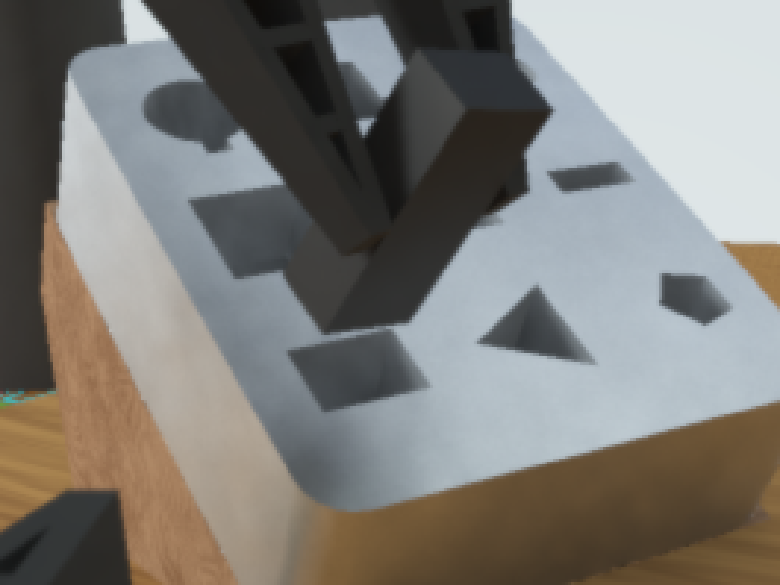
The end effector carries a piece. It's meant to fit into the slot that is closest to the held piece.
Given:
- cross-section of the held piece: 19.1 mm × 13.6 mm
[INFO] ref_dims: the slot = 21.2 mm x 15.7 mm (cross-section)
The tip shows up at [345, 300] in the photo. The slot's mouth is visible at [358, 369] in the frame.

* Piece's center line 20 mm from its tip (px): [400, 213]
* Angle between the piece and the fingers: 67 deg

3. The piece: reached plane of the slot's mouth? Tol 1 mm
No
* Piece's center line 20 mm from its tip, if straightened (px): [367, 206]
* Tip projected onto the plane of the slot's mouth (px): [329, 375]

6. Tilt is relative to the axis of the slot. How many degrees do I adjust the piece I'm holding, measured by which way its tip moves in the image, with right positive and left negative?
16°

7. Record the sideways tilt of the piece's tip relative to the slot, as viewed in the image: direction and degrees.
Left, 16°

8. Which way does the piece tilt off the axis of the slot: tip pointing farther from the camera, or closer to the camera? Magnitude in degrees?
3 deg closer

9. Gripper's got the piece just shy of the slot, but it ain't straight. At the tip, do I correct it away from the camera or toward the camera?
Away

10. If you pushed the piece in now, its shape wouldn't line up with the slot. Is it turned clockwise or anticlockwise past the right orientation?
It's turned anticlockwise past it.

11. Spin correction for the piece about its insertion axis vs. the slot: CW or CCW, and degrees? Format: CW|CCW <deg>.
CW 8

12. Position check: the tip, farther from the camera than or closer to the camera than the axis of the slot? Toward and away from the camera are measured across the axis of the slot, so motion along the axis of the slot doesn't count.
Closer

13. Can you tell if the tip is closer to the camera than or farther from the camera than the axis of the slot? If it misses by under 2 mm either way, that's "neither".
Closer
